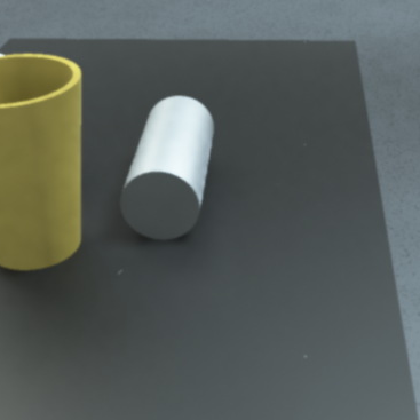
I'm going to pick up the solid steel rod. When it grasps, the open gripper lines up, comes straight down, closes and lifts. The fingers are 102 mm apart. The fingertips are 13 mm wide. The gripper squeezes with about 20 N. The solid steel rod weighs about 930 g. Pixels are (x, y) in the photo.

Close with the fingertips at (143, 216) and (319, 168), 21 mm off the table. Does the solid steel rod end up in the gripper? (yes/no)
no
